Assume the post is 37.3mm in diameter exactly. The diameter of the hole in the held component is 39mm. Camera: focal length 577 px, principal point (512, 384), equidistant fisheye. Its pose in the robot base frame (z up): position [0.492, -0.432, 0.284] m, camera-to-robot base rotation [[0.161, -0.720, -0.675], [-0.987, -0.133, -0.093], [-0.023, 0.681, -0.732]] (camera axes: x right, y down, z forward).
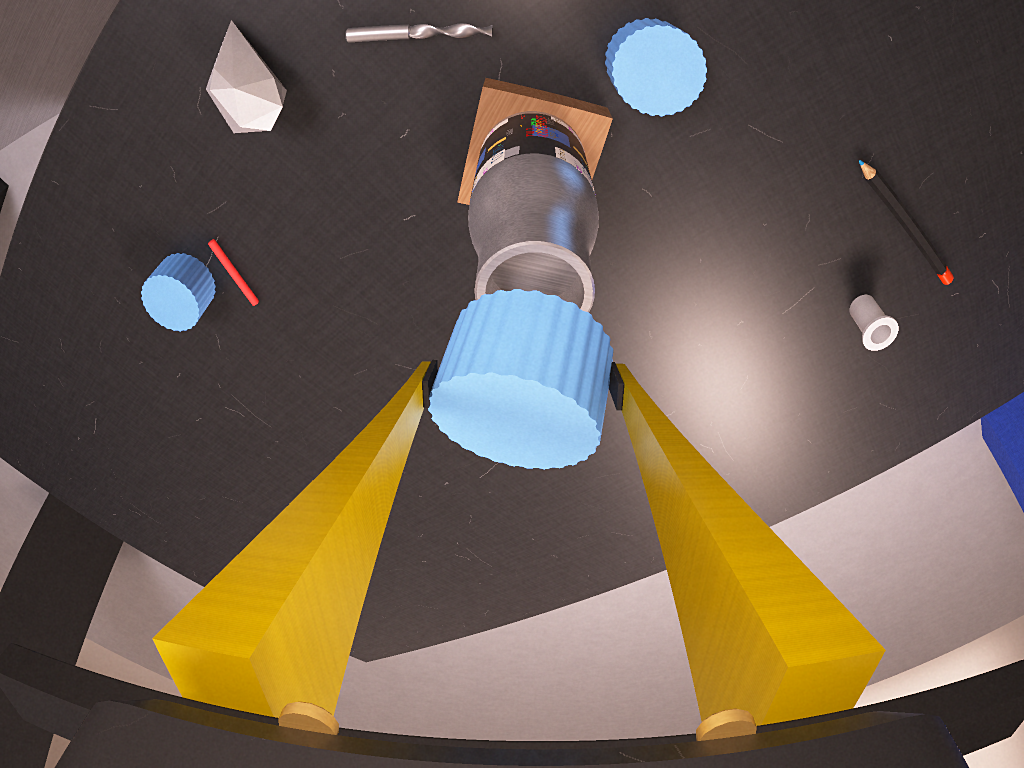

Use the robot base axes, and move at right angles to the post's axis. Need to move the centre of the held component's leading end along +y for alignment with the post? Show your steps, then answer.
Move right ≈ 0.6 mm, along [0.19, -0.98, 0.00]
Move farther from the camera ≈ 1.8 mm, along [-0.98, -0.19, 0.00]
y: 0.6 × -0.98 + 1.8 × -0.19 = -0.9 mm
Answer: no

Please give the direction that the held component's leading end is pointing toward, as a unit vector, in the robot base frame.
[0.24, -0.16, -0.96]

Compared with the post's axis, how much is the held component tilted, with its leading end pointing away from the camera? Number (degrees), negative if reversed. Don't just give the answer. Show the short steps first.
If it were straight, the held component would be seen about 39° from end-on
It's seen about 52° from end-on
Its rear end leans 52 - 39 = 13° farther from the camera, so its leading end points closer to the camera
Answer: -13

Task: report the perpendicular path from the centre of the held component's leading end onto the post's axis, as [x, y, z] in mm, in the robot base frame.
[-1.7, -0.9, 0.0]

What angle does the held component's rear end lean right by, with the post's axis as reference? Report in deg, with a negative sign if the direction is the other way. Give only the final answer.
-12

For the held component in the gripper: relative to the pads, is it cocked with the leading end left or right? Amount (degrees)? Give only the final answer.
right, 12°

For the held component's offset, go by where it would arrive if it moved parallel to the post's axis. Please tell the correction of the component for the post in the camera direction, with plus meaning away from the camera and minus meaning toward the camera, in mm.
+1.8 mm
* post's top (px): (534, 295)
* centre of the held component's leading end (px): (533, 346)
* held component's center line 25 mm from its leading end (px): (513, 424)
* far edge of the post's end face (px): (535, 340)
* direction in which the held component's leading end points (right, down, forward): [0.22, -0.80, 0.55]
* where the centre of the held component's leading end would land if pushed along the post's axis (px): (532, 290)
